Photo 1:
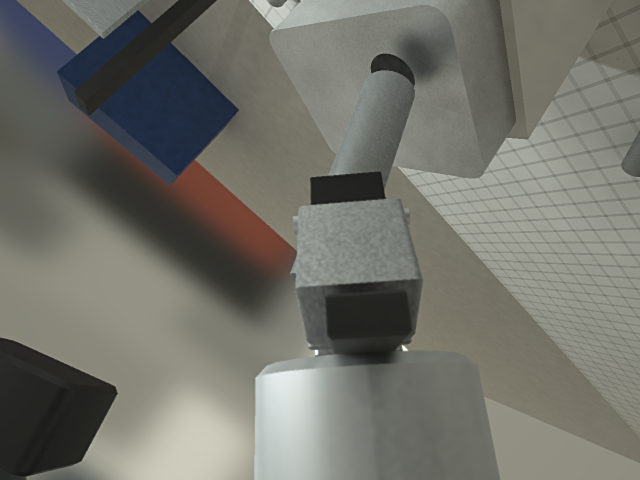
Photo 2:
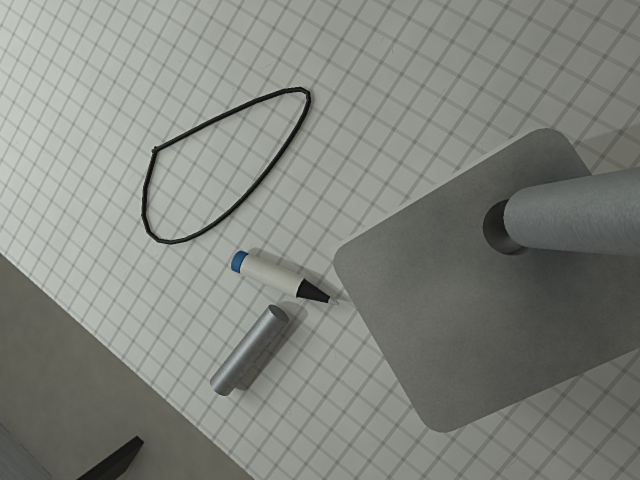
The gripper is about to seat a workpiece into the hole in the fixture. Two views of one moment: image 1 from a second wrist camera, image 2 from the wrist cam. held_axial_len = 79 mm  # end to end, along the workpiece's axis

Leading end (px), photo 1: (389, 91)
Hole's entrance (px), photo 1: (392, 76)
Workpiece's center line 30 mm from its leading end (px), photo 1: (365, 156)
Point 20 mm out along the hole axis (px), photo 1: (364, 110)
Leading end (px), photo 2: (533, 217)
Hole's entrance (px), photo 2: (513, 227)
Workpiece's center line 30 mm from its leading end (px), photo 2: (605, 213)
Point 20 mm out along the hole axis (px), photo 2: (529, 226)
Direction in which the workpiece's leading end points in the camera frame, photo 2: [-0.03, -0.02, 1.00]
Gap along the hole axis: 0.0095 m
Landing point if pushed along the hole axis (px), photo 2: (525, 218)
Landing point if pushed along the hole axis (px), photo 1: (402, 74)

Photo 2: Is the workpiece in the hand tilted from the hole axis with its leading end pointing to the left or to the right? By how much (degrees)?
Left, 16°

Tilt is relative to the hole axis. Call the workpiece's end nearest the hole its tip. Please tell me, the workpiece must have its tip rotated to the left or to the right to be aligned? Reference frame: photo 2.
To the right.

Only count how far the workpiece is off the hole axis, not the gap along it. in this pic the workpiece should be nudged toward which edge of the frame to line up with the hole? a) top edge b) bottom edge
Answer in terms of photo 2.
b

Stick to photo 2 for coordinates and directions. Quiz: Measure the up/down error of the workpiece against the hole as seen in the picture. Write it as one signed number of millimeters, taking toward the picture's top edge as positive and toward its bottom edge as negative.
+3.0 mm

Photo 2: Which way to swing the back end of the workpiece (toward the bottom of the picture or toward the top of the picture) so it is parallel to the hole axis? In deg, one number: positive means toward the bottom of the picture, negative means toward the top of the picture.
0

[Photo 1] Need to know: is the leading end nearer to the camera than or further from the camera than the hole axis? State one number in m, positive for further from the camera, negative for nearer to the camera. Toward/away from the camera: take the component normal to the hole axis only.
-0.0042

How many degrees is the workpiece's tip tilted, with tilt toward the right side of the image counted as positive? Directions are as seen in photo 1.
-15°
